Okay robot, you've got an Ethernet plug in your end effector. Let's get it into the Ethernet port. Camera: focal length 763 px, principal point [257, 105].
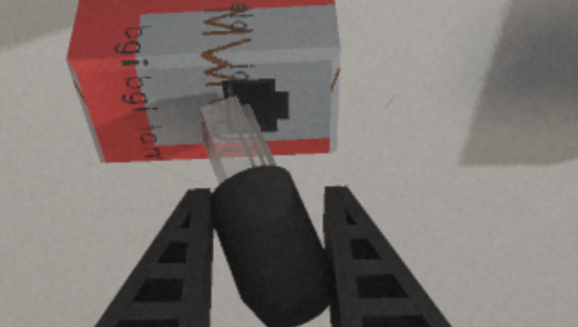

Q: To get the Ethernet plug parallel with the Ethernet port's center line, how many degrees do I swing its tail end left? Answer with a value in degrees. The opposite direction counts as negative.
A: 20

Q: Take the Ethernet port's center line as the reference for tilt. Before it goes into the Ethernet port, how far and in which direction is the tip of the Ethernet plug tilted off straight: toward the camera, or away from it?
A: 7° toward the camera

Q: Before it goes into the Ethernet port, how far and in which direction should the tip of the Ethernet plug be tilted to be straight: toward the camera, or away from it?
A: 7° away from the camera
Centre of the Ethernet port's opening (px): [250, 107]
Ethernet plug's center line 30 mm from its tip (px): [282, 273]
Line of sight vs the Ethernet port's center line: 48°
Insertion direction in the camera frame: [-0.01, -0.75, 0.67]
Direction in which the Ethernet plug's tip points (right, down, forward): [-0.35, -0.77, 0.53]
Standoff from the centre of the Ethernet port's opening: 2 mm
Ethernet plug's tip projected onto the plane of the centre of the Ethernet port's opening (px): [219, 110]
